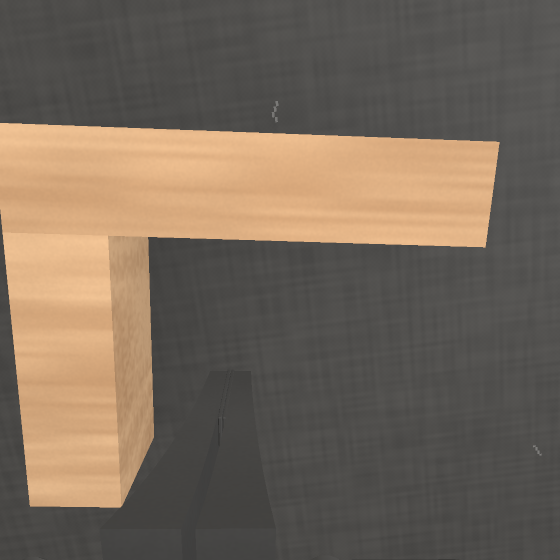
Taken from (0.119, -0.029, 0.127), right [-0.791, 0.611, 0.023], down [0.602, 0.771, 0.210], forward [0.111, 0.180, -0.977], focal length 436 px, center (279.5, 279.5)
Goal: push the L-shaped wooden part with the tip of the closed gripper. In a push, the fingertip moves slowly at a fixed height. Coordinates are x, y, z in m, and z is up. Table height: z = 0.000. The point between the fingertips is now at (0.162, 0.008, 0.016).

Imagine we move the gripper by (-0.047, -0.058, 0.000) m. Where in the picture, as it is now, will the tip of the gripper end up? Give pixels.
(231, 102)

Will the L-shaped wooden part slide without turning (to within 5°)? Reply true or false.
false

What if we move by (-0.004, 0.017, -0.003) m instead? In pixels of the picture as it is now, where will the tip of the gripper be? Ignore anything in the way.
(281, 423)

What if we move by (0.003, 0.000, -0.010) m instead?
(225, 383)

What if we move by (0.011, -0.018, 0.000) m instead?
(157, 365)
